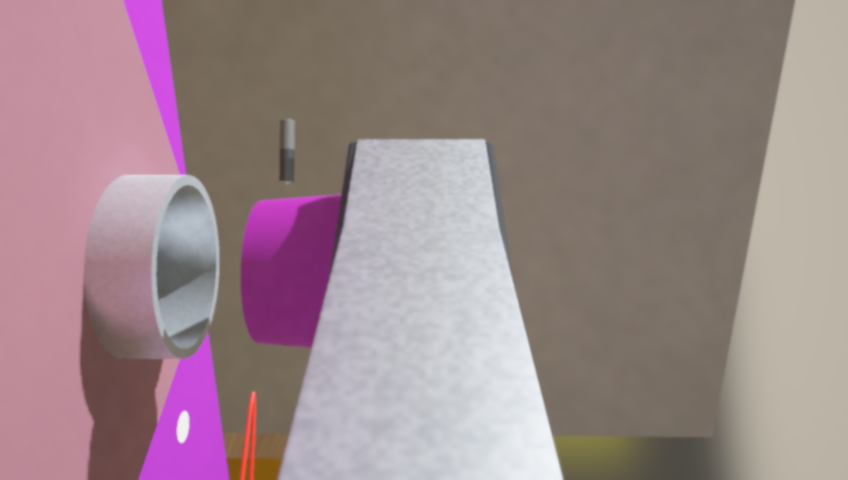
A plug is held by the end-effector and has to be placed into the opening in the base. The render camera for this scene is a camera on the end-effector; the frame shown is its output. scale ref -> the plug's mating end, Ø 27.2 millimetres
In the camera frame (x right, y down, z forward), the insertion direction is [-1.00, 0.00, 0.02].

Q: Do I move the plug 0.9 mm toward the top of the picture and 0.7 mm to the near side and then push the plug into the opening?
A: Yes. It's already straight, so go ahead.
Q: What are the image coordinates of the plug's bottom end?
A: (262,271)
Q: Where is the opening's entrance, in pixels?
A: (189,266)
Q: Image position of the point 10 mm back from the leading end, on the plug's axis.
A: (320,271)
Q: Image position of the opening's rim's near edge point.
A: (156,265)
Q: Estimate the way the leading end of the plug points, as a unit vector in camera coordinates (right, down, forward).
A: [-1.00, 0.00, 0.04]
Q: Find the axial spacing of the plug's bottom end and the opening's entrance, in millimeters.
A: 12.4
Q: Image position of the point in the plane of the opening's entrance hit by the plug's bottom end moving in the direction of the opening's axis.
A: (191,271)
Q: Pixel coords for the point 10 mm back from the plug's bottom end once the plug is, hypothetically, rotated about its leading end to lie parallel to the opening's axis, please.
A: (320,271)
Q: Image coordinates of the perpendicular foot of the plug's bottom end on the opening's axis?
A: (261,266)
